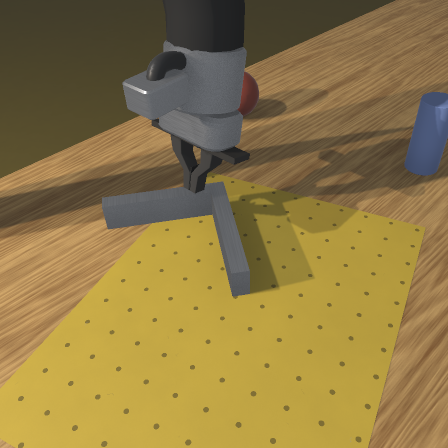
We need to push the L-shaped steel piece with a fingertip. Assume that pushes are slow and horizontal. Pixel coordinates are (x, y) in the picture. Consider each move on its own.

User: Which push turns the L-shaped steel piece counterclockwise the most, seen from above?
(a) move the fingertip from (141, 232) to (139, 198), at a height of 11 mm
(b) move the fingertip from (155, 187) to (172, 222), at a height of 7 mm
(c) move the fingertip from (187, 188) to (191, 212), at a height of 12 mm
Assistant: (b)

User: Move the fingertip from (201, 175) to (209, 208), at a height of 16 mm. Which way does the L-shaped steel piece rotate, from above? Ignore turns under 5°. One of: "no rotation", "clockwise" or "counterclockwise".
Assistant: clockwise

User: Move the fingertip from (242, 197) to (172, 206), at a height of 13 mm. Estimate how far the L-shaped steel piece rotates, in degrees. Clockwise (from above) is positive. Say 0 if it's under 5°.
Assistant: -36

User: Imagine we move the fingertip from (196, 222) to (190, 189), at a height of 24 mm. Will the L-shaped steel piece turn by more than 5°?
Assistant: No.

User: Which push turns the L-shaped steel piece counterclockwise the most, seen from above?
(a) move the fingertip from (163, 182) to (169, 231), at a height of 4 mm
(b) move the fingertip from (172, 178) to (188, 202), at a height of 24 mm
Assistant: (a)

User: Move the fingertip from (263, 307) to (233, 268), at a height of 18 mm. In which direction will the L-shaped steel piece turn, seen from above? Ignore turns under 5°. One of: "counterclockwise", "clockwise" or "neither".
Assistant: neither
